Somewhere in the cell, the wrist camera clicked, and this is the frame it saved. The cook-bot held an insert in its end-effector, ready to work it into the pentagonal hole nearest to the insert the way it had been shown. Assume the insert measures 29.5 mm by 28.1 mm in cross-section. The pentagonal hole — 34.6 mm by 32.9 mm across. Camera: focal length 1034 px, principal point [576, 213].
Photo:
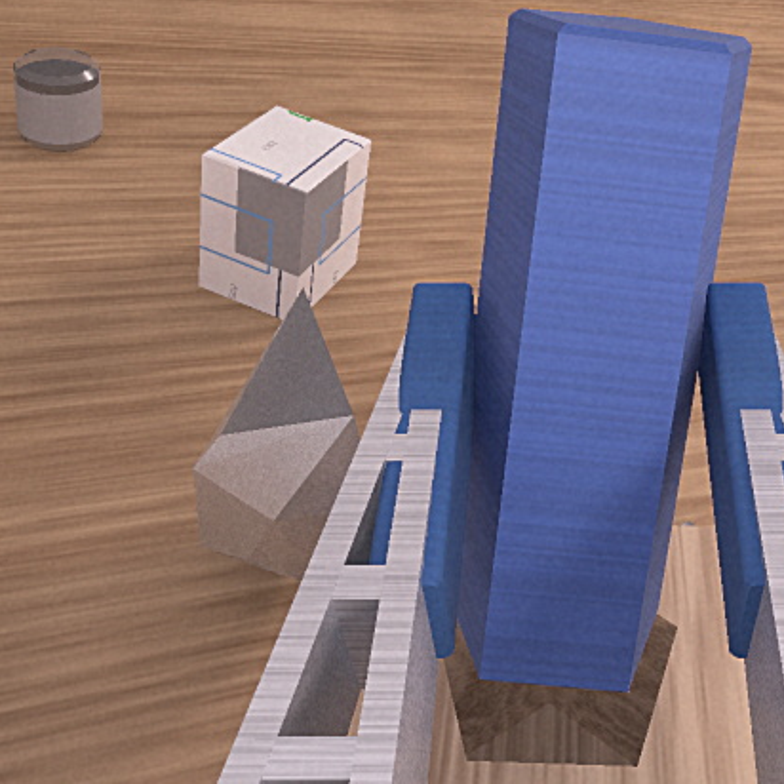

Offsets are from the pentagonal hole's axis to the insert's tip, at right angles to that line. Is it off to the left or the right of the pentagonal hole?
left
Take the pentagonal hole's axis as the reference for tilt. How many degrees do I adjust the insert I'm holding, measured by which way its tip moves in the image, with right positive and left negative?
4°
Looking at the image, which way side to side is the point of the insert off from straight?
Left
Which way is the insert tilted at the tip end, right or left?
Left
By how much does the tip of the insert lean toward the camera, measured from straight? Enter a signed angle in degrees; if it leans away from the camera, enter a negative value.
18°
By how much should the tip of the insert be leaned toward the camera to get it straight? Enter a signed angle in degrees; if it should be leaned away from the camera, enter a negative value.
-18°
